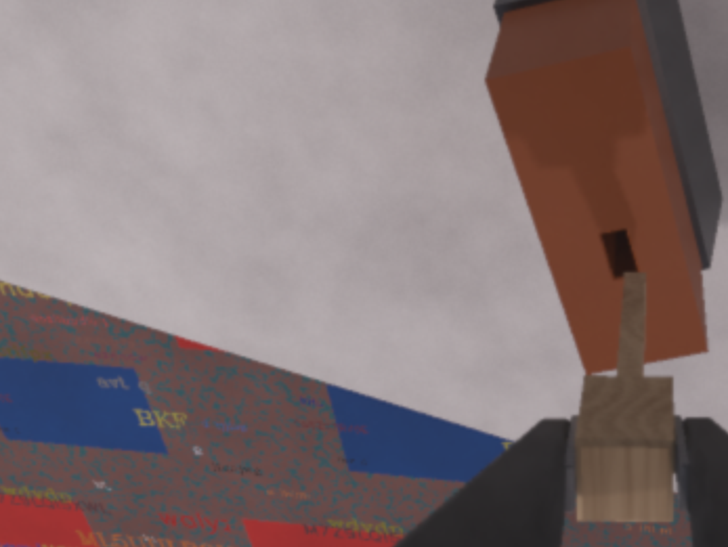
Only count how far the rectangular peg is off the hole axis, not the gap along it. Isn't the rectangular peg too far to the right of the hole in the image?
Yes
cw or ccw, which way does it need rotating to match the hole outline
ccw
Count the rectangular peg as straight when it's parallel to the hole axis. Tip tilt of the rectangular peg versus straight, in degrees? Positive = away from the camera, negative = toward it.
+10°
